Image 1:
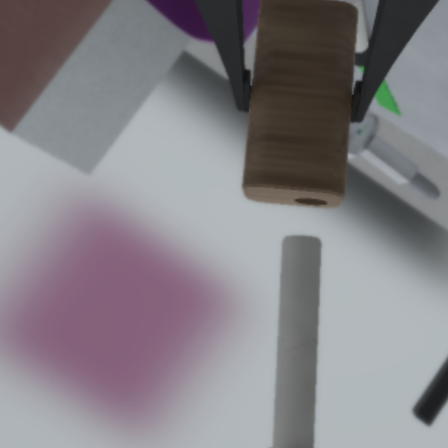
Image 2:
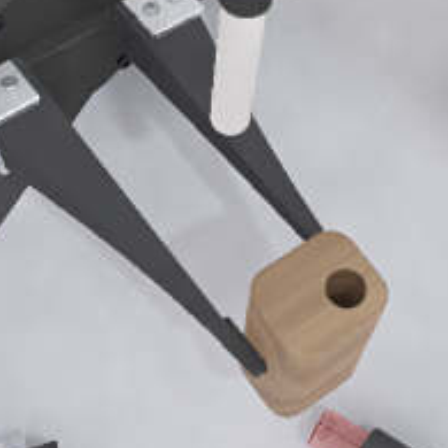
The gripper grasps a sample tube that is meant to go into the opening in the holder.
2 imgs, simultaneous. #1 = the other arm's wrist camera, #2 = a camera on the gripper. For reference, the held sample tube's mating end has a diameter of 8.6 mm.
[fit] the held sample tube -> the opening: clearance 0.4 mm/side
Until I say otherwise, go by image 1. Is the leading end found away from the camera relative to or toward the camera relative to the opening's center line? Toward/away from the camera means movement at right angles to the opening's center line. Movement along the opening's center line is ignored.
toward
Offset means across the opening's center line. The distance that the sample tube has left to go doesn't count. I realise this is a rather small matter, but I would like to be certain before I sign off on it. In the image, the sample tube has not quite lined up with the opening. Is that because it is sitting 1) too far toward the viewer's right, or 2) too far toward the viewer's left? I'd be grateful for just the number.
2
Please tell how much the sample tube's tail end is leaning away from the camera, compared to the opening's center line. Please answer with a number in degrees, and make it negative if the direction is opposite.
-1
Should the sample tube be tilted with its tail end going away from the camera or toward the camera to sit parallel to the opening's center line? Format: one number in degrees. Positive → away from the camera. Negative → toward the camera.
1
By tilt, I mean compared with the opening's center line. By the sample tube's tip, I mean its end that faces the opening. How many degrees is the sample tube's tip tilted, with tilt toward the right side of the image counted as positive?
-2°
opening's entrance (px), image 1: (311, 201)
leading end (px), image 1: (302, 238)
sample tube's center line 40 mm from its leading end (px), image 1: (293, 429)
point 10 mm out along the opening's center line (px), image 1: (308, 237)
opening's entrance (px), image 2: (346, 288)
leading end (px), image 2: (229, 119)
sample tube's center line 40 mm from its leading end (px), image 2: (243, 9)
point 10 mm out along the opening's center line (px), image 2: (352, 272)
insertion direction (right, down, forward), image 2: [-0.11, 0.45, 0.89]
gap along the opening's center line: 16.2 mm
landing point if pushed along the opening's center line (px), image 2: (227, 153)
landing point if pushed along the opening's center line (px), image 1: (308, 164)
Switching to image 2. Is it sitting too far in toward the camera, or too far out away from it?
Too far out away from it
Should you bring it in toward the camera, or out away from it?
In toward the camera
